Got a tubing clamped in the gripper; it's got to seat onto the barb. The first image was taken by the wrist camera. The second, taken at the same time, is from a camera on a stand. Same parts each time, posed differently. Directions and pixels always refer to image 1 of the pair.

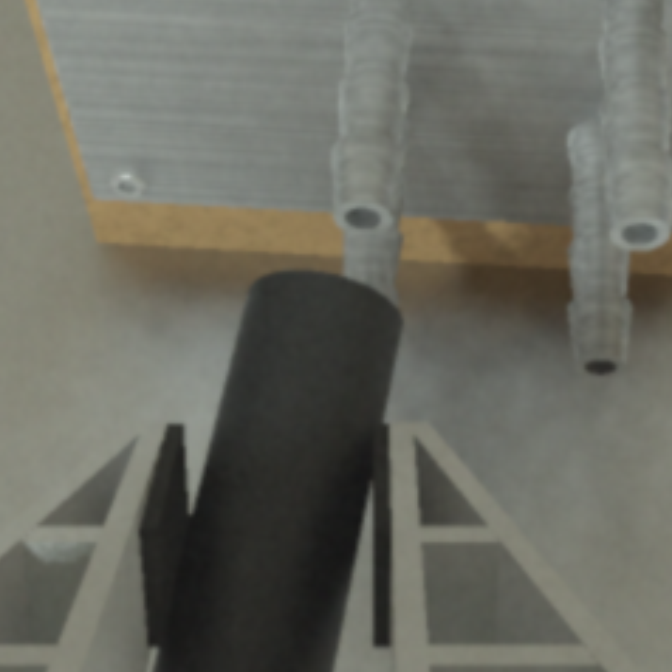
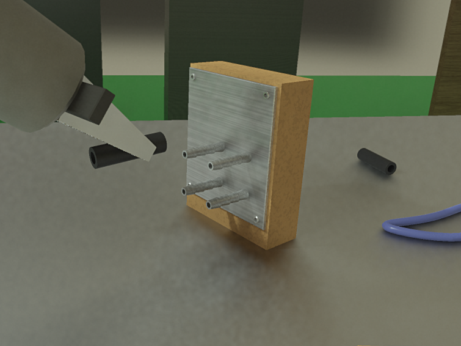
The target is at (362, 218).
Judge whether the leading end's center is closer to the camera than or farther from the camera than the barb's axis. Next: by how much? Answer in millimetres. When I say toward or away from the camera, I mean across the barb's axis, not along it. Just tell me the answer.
Closer, 10.1 mm
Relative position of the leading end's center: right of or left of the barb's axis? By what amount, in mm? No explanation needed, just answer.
Left, 2.4 mm
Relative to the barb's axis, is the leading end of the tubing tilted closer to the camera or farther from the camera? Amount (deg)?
Closer, 5°

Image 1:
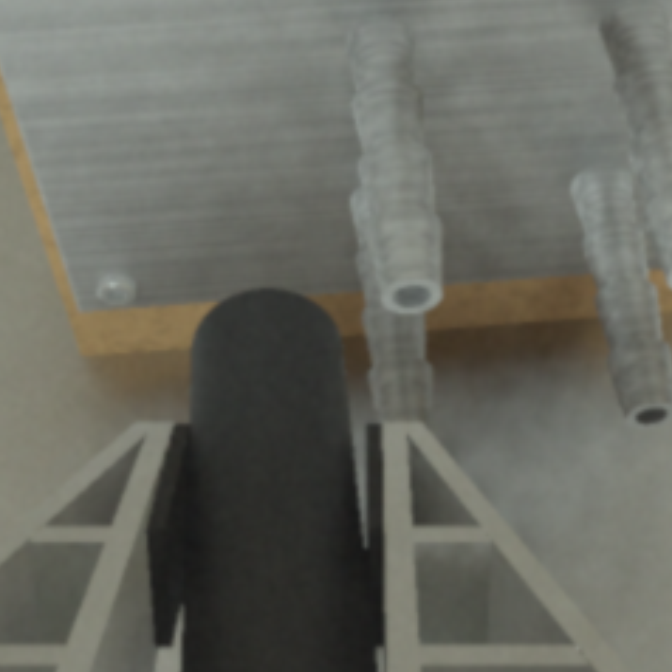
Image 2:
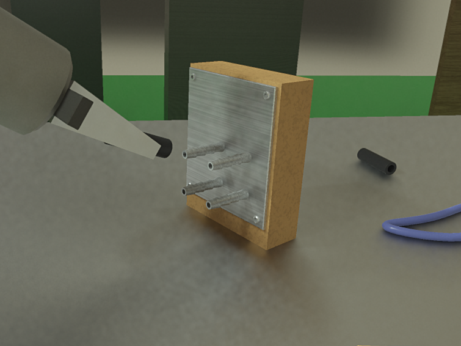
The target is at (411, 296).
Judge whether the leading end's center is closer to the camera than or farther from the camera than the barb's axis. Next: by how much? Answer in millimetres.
Closer, 1.7 mm
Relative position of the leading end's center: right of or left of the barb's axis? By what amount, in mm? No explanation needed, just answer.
Left, 12.5 mm
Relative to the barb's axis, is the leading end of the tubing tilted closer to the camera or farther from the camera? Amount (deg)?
Farther, 22°

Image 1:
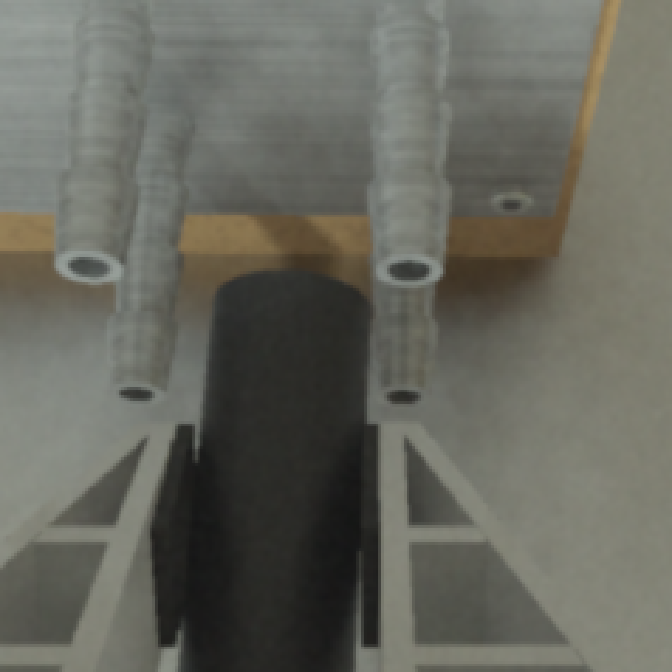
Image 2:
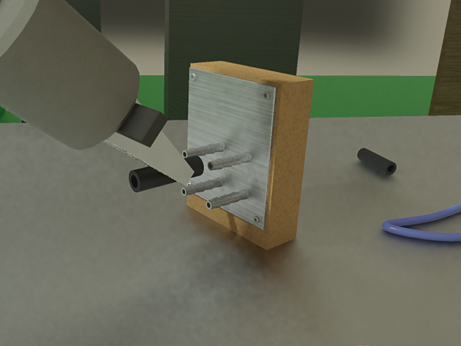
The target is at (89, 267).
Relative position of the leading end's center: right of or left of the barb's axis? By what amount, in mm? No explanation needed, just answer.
Right, 15.8 mm
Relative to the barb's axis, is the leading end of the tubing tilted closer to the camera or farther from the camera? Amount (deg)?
Closer, 2°

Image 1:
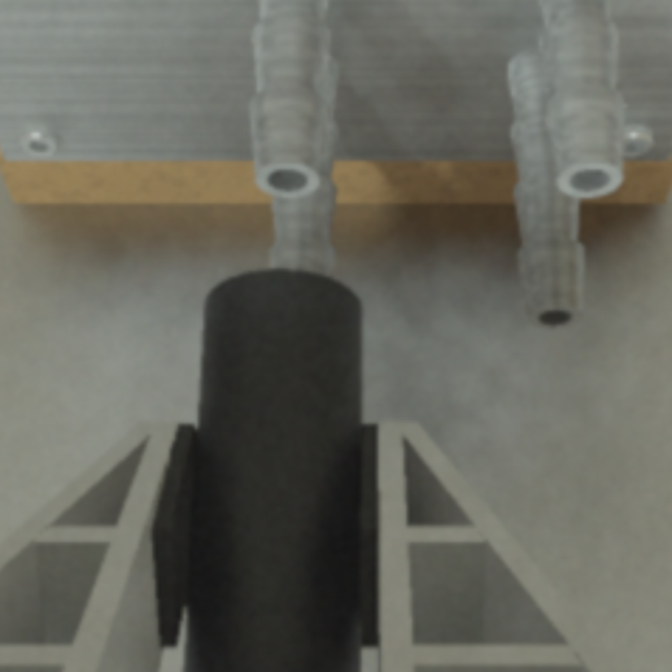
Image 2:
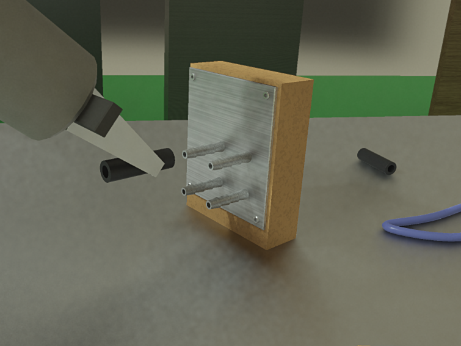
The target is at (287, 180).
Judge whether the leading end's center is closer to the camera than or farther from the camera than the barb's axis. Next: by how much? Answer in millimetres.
0.0 mm
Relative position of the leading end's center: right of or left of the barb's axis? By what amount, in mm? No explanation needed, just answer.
0.0 mm
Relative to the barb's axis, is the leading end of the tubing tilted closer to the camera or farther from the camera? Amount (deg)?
0°

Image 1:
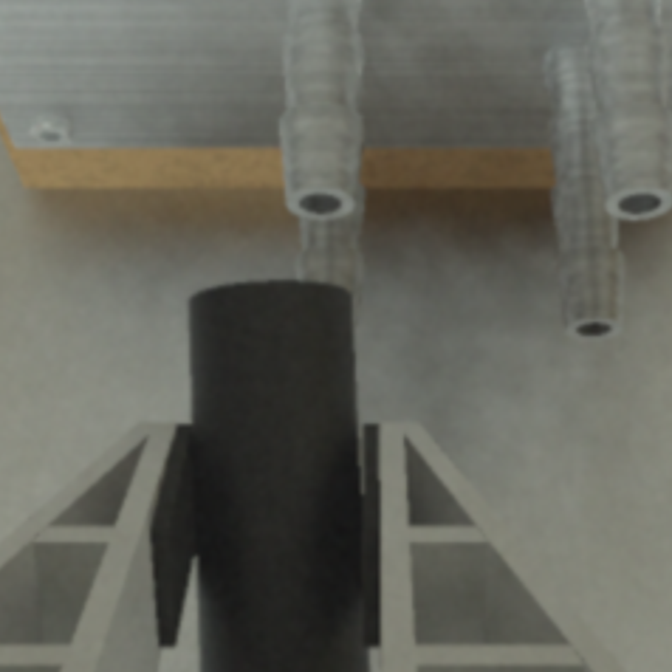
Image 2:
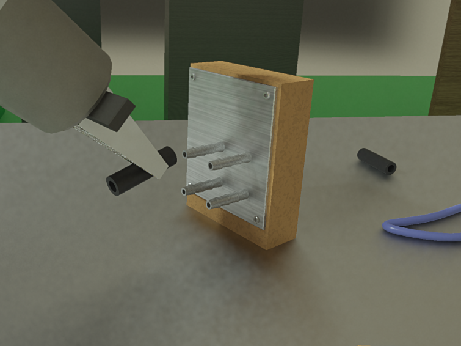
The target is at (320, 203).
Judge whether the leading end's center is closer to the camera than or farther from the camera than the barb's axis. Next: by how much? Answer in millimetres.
Farther, 0.3 mm
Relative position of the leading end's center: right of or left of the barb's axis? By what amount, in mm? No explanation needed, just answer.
Left, 3.7 mm
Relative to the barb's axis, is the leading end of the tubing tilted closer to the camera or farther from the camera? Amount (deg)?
Closer, 14°
